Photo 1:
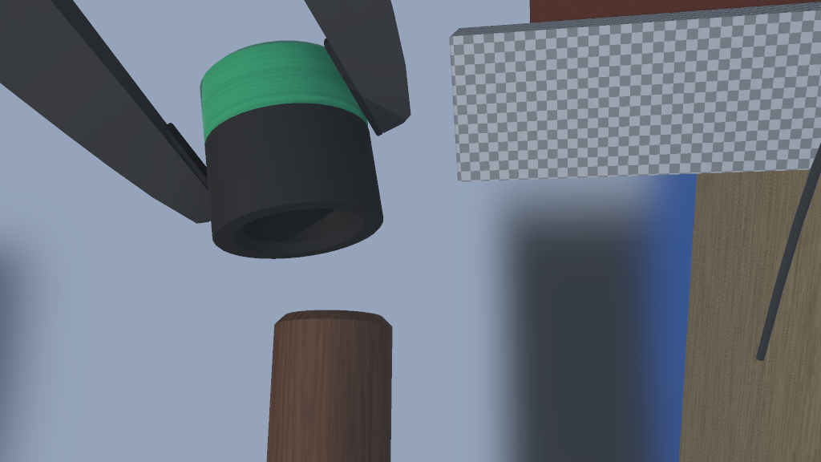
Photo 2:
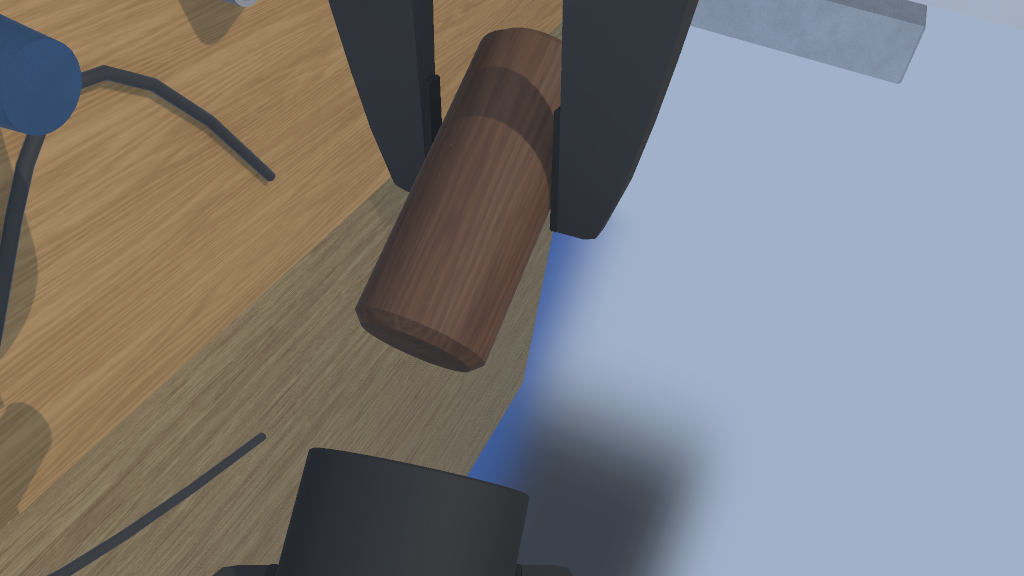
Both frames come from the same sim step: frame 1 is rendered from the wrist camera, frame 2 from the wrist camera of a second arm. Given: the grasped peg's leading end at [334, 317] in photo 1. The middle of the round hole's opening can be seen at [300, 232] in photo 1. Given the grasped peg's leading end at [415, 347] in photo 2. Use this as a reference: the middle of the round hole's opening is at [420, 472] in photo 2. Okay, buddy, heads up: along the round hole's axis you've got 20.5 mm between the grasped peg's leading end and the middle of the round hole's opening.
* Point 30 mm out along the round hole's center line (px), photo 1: [316, 367]
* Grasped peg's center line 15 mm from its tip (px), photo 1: [331, 390]
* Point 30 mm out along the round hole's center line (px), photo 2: [459, 303]
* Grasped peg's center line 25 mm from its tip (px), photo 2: [470, 222]
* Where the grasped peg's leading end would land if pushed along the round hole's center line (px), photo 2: [387, 465]
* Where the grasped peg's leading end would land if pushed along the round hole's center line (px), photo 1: [321, 225]
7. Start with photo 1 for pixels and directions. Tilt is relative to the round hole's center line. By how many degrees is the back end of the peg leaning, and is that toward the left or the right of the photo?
9°, toward the left.
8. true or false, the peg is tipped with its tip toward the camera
true
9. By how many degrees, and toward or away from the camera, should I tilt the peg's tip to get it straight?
4 degrees, away from the camera.
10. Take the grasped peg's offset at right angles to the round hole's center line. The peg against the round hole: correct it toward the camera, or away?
away
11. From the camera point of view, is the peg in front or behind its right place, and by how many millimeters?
In front, 3 mm
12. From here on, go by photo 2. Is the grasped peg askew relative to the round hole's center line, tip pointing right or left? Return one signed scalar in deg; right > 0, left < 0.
-10
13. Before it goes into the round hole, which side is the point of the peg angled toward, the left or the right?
It's angled toward the left.
